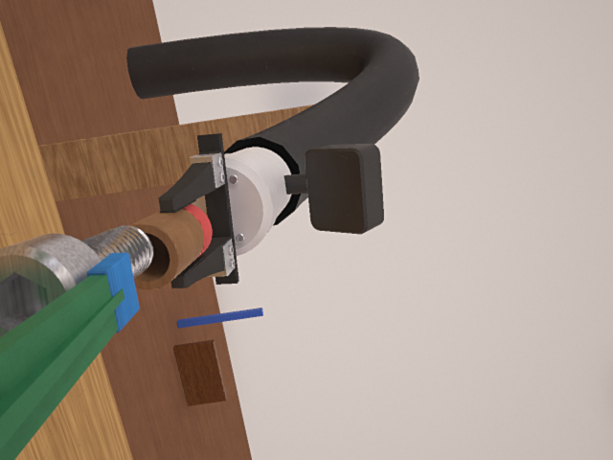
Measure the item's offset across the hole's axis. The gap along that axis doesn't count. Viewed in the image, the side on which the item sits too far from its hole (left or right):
Left
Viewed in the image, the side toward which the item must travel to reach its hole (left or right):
Right
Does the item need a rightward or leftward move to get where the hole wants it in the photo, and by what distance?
Rightward, 1.6 mm
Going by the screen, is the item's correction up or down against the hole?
The correction is down on the screen.
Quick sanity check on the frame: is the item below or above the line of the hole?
Above
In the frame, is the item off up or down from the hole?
up
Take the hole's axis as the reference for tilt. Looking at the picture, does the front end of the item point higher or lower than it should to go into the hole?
lower
